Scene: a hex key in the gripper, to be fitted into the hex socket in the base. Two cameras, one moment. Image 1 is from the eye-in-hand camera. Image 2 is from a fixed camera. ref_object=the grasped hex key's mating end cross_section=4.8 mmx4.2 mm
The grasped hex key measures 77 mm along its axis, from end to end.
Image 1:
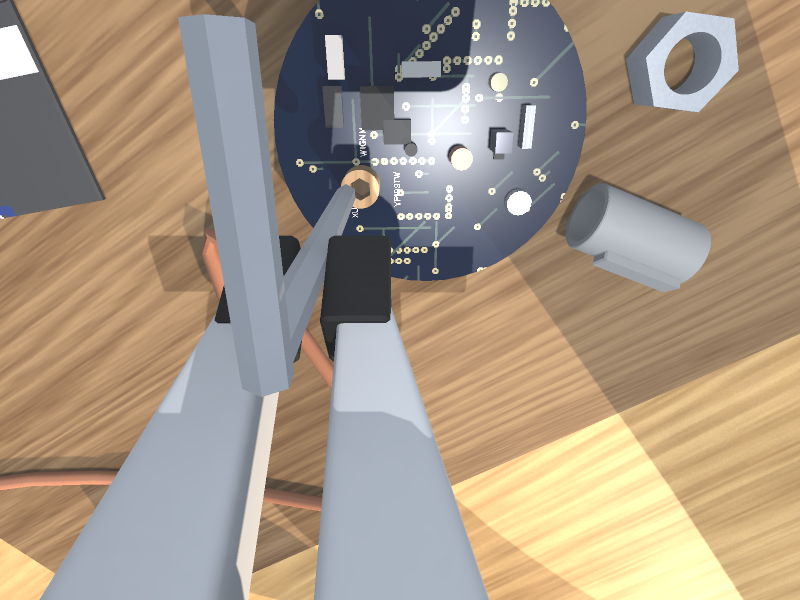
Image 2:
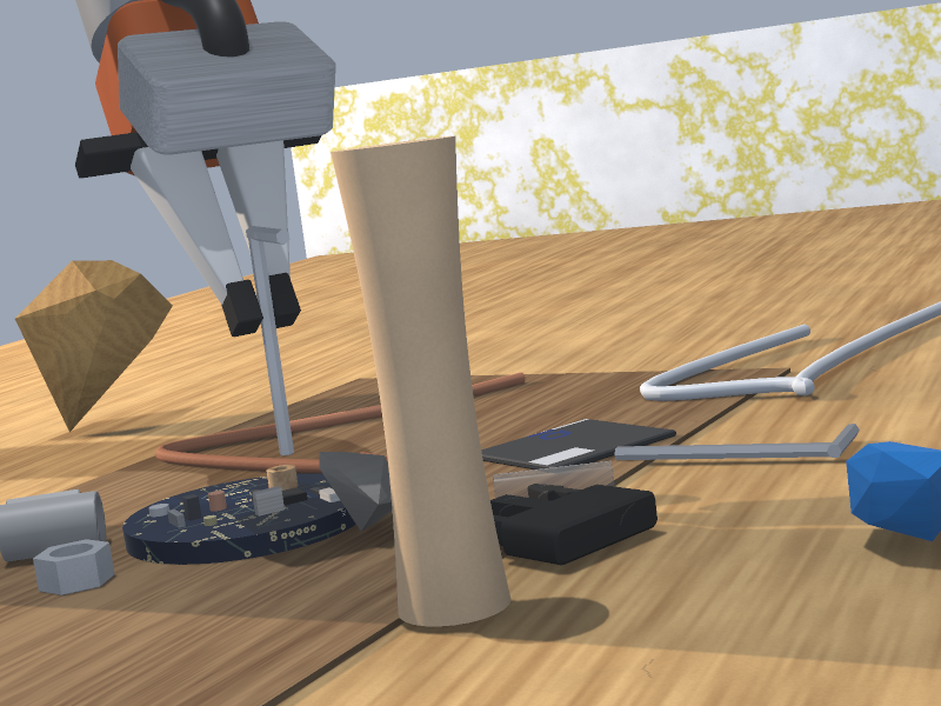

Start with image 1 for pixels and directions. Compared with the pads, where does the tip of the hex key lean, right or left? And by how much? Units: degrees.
0°

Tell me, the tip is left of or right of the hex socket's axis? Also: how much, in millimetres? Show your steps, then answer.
Tip at (346, 193), hex socket at (360, 189)
Gap along the axis ≈ 4.2 mm
Pushed straight in, it lands at (348, 189)
Its miss has a component of 11.7 px left
Scale that way ≈ 4.01 px/mm
Offset = 11.7 / 4.01 = 2.9 mm
Answer: 2.9 mm left

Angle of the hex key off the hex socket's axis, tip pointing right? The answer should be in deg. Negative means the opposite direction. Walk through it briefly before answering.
Tip at (346, 193)
50 mm back along its center line: (311, 265)
If it were straight, that would be at (309, 275)
The difference has a component of 2.8 px right
At about 7.16 px/mm, that's 2.8 / 7.16 = 0.4 mm
Its tail end leans asin(0.4 / 50) = 0° that way
Answer: 0

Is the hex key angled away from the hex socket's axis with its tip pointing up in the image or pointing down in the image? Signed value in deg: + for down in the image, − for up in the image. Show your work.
Tip at (346, 193)
50 mm back along its center line: (311, 265)
If it were straight, that would be at (309, 275)
The difference has a component of 10.0 px up in the image
At about 6.66 px/mm, that's 10.0 / 6.66 = 1.5 mm
Its tail end leans asin(1.5 / 50) = 2° that way, so its tip points down in the image
Answer: 2
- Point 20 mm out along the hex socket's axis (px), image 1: (352, 210)
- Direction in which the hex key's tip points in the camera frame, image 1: [-0.01, -0.42, 0.91]
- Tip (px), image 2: (287, 454)
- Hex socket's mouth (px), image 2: (280, 468)
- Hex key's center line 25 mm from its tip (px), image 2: (276, 381)
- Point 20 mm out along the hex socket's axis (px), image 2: (272, 409)
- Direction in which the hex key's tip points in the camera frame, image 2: [0.12, 0.98, 0.19]
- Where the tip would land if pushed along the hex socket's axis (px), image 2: (288, 466)

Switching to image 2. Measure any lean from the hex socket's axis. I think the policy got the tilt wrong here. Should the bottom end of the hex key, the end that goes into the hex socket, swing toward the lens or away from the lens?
toward
